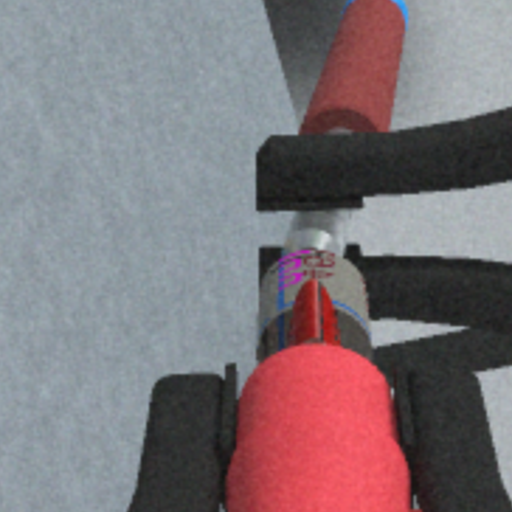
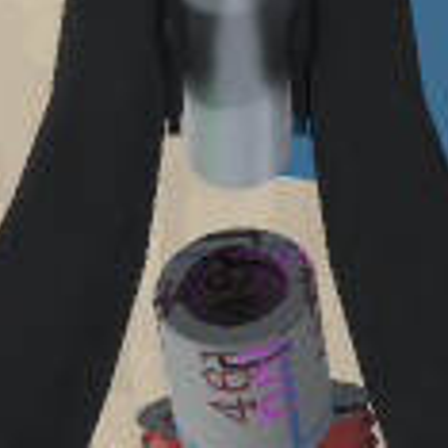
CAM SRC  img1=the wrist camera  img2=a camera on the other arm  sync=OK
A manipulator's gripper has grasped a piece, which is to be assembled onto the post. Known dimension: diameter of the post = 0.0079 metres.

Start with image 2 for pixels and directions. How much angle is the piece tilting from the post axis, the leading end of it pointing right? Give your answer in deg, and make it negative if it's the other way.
-7
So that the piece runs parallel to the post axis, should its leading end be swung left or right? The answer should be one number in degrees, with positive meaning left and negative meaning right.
-7
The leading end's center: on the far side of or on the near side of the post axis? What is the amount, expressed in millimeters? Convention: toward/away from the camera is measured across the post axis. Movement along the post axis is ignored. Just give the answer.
near side, 1 mm
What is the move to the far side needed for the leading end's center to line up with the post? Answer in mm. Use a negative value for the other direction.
1
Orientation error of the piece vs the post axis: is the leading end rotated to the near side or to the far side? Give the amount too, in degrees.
far side, 6 degrees
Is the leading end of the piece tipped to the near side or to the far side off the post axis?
far side
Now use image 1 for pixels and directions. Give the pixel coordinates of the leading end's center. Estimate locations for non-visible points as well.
x=312, y=296
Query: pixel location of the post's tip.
x=310, y=262
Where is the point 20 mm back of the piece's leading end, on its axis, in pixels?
x=315, y=392
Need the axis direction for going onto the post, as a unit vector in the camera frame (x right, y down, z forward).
[0.13, -0.23, 0.96]
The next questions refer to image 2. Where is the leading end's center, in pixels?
x=233, y=284
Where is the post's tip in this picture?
x=237, y=165
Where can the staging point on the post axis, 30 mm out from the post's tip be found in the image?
x=237, y=425
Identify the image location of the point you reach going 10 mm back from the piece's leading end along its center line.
x=249, y=381
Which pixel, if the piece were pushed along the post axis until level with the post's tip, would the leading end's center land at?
x=233, y=180
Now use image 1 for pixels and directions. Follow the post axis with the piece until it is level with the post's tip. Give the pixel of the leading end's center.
x=321, y=260
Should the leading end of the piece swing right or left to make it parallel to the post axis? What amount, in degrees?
right, 8 degrees
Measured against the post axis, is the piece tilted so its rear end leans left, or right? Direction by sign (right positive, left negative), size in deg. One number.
8
